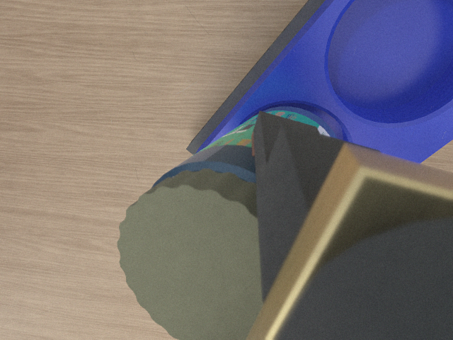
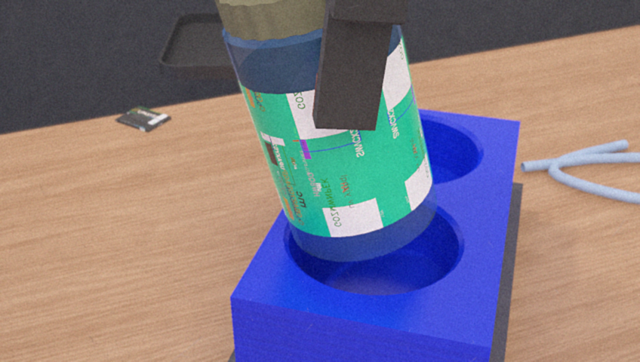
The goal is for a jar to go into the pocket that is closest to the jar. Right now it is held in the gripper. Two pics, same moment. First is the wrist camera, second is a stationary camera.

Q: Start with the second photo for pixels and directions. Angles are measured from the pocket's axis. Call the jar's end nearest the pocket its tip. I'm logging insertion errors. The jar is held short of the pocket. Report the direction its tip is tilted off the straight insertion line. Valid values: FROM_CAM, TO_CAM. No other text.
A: FROM_CAM
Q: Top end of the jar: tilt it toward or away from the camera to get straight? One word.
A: away
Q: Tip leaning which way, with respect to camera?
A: Away from the camera.
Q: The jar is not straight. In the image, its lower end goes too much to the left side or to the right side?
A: right
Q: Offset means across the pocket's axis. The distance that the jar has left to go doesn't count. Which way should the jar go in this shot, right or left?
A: It should go right.
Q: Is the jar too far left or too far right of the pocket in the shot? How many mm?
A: Left, 4.0 mm
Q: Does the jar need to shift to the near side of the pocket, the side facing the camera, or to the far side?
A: near
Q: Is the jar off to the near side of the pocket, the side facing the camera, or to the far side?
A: far
